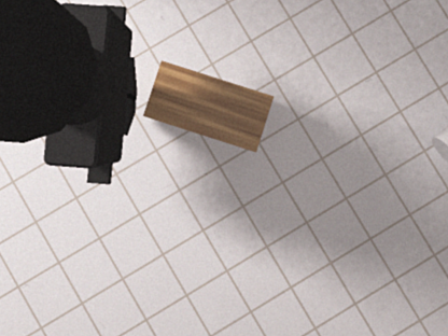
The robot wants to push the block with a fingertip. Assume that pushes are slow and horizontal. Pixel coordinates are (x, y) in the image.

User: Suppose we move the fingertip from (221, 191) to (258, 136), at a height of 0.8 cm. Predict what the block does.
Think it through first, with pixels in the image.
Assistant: In the image, it goes mostly up.
The center of mass is at (210, 107).
The push's line passes right of the center of mass.
Pushing up, right of the center of mass, turns it counterclockwise.
Answer: It slides, and turns counterclockwise by about 25° (seen from above).
